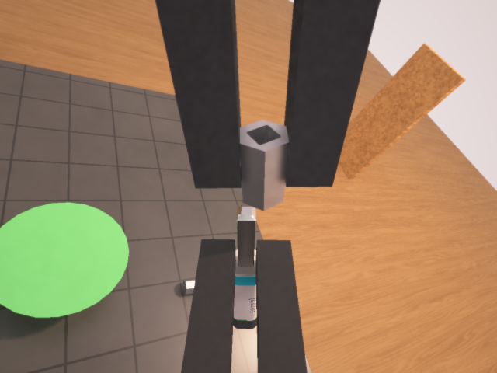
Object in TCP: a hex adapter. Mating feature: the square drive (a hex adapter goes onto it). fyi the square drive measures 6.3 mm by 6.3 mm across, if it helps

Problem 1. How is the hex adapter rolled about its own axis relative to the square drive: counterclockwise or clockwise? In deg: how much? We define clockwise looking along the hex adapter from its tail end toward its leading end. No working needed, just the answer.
Counterclockwise, 31.2 degrees

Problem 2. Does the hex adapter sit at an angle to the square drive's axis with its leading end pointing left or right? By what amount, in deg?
Right, 1.9 degrees

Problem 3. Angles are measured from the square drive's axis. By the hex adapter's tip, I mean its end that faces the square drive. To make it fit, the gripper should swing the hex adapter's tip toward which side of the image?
Left

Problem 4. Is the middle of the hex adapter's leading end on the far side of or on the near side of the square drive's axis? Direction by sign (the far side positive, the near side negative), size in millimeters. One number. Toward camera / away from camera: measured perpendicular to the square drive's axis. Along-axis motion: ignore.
-1.8

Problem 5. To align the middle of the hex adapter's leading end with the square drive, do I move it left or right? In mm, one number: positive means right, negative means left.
-5.0

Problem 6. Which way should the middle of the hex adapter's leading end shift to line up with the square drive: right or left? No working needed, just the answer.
Left

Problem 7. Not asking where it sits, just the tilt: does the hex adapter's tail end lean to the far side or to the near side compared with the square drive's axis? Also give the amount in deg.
Near side, 2.0 degrees

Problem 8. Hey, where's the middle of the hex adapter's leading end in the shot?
(262, 194)

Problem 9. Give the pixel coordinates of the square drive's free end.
(246, 210)

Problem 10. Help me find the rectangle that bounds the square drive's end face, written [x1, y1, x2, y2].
[238, 205, 254, 216]

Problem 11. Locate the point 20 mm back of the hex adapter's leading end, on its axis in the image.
(263, 141)

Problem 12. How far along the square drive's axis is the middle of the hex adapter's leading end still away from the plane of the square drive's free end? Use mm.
9.6 mm

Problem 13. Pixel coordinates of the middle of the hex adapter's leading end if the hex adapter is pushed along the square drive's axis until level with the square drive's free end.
(261, 215)

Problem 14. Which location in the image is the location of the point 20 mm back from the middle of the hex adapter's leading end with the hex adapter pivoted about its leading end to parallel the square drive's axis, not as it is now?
(266, 140)
